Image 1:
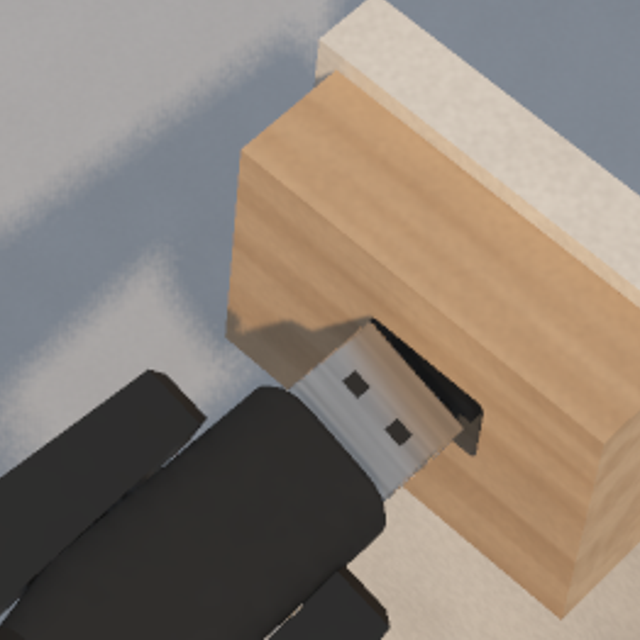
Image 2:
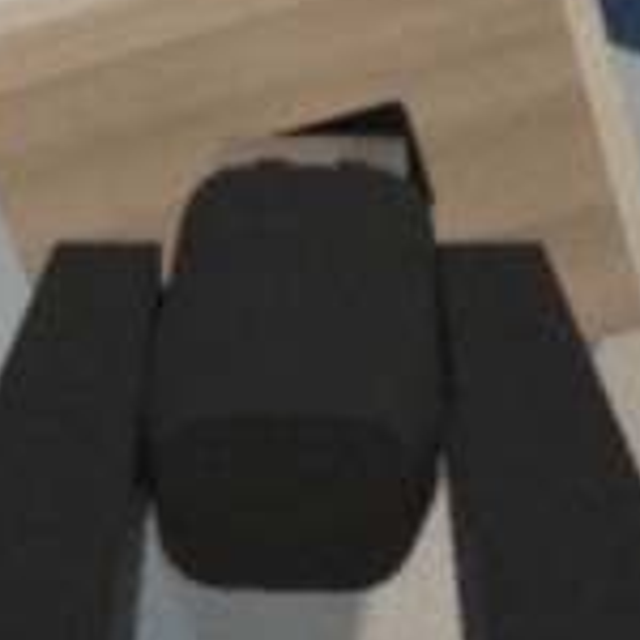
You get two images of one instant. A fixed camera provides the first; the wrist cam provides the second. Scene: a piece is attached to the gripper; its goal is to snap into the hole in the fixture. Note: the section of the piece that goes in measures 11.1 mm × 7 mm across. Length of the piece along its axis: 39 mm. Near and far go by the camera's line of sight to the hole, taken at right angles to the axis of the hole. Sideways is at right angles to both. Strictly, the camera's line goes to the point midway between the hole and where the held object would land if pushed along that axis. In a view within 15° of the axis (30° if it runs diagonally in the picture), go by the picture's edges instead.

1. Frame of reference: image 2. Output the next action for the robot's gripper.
Tilt the piece's rear end 2° further from the camera, pivoting on its tip. Twist it 17° anticlockwise, as seen from its rear end. Shift the piece 1 mm to the right. Then slide it straight in.
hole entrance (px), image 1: (422, 387)
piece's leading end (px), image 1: (403, 388)
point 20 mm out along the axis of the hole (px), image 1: (246, 549)
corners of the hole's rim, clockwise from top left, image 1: (370, 314), (484, 408), (475, 459), (363, 367)
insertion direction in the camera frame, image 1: [0.68, -0.52, 0.51]
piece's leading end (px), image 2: (313, 188)
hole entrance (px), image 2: (329, 179)
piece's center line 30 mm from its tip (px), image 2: (293, 417)
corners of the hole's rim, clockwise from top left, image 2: (218, 149), (403, 96), (438, 208), (257, 258)
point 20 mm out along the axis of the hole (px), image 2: (327, 330)
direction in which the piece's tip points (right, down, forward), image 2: [0.04, -0.44, 0.90]
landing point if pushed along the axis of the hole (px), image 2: (313, 180)
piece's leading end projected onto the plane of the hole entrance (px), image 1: (414, 378)

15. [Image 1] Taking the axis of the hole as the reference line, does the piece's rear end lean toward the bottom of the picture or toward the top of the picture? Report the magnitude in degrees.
up, 1°

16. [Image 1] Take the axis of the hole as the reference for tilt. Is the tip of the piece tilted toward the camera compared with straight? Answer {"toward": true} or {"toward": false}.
{"toward": false}

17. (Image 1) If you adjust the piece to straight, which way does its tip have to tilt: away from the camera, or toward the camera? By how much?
Toward the camera, 2 degrees
